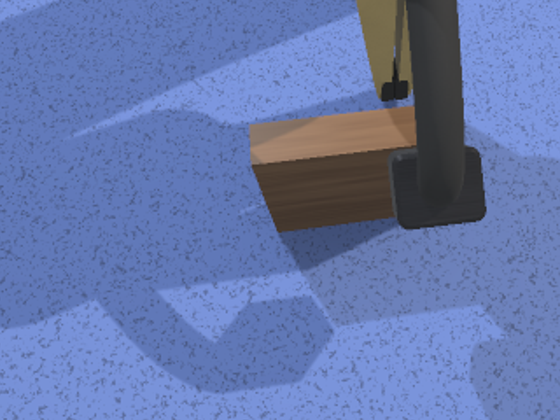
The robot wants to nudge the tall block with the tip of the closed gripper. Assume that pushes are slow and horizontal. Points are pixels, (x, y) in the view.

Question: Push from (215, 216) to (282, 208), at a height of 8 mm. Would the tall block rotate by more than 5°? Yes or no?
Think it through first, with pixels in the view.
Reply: In the view, it goes mostly right.
The center of mass is at (345, 174). Projected to the push's height, it's at (348, 199).
The push's line passes through the center of mass.
Pushing right, through the center of mass, slides it with almost no turn.
Answer: No
